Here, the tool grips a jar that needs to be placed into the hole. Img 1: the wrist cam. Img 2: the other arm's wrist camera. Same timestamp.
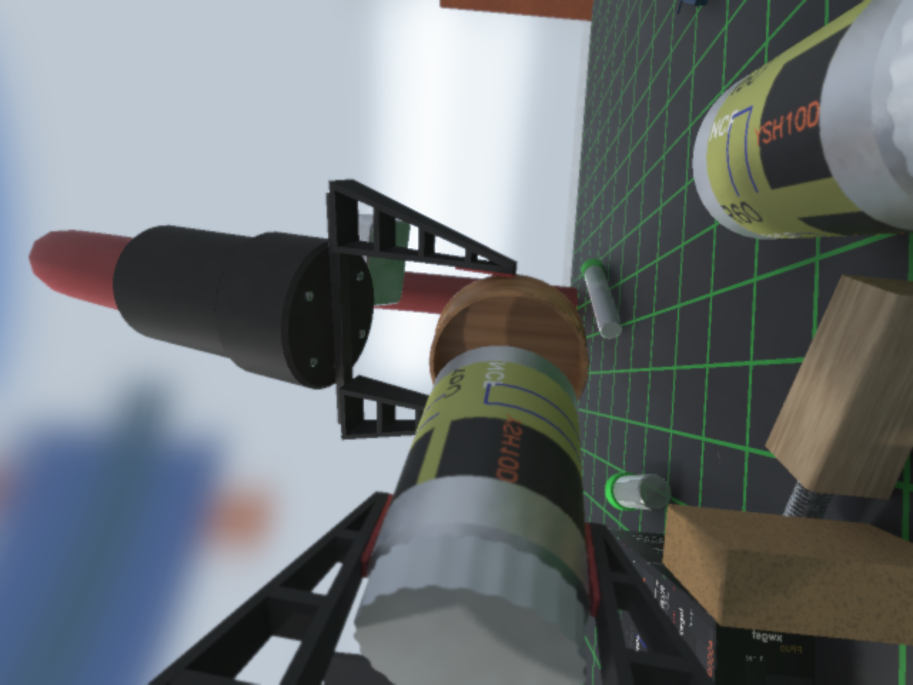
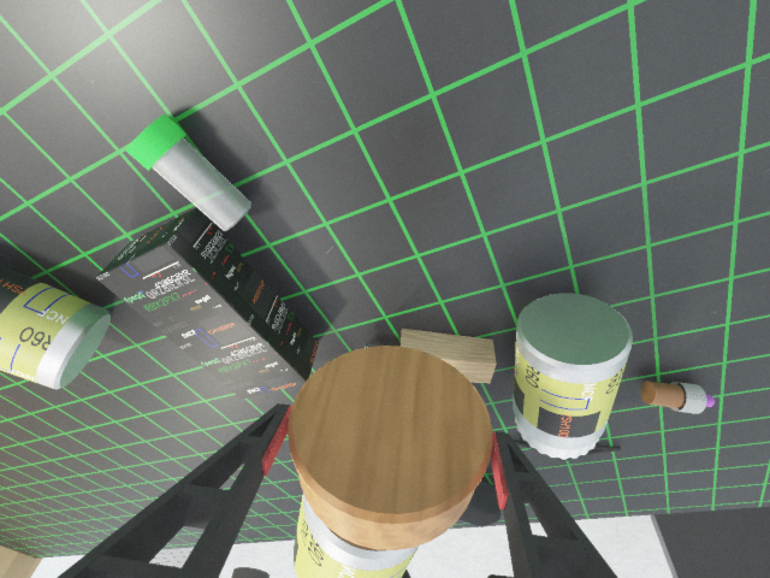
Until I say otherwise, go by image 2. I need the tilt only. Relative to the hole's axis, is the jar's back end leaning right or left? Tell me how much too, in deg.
10° left
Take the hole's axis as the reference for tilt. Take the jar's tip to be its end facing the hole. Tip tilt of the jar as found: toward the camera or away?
As found, the tip is tilted 2° away from the camera.
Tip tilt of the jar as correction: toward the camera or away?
As correction, the tip should be tilted 2° toward the camera.
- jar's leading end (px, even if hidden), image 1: (503, 404)
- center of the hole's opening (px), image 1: (507, 367)
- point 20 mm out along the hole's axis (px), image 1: (505, 389)
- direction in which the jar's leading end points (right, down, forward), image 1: [0.17, -0.51, 0.84]
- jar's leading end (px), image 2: (373, 482)
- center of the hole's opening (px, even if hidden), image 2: (387, 452)
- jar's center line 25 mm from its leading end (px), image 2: (362, 511)
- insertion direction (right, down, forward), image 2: [0.04, -0.80, -0.60]
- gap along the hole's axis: 22.9 mm
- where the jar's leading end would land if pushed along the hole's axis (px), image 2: (374, 451)
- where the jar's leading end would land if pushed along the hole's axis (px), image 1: (505, 378)
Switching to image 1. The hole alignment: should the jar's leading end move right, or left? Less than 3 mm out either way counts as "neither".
neither
